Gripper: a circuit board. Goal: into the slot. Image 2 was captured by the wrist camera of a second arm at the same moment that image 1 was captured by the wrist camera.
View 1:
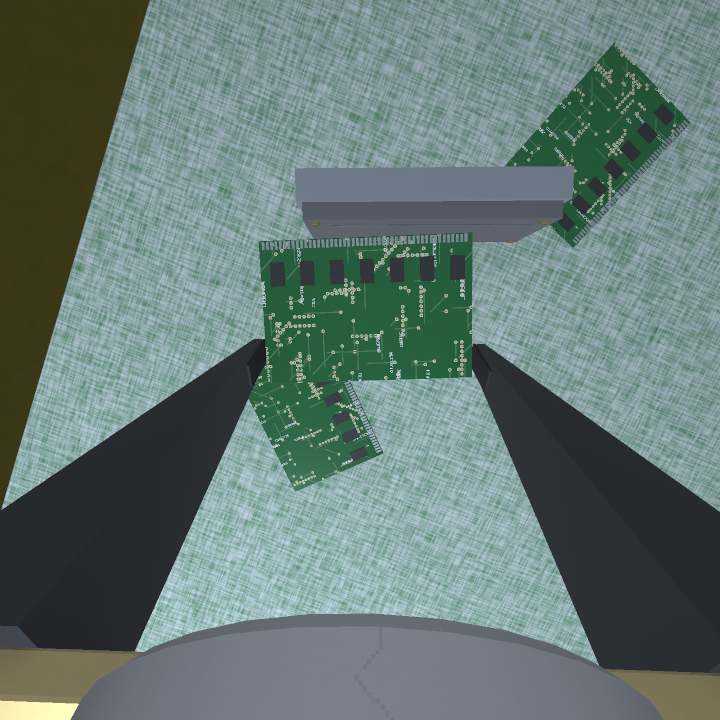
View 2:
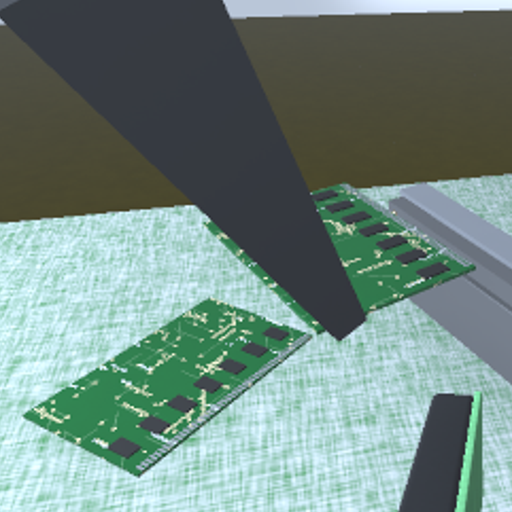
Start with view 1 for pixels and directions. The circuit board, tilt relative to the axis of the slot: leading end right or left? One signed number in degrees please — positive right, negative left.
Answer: -2
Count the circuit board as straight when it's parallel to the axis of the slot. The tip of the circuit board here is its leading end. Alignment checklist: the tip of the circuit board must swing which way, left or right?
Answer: right
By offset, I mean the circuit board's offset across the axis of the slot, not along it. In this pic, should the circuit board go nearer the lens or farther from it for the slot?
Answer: Farther
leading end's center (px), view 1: [364, 237]
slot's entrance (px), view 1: [432, 225]
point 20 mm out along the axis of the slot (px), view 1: [431, 266]
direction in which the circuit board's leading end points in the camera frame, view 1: [-0.04, -0.99, -0.11]
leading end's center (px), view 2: [404, 221]
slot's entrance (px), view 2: [469, 279]
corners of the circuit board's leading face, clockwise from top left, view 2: [348, 184], [472, 263], [472, 266], [349, 187]
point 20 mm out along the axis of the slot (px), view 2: [429, 295]
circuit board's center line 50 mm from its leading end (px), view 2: [296, 257]
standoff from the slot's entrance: 9.2 mm
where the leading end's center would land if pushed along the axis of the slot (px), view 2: [422, 215]
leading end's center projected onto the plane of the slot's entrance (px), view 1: [364, 216]
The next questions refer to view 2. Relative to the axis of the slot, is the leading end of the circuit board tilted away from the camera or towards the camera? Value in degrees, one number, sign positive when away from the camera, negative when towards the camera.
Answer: 1
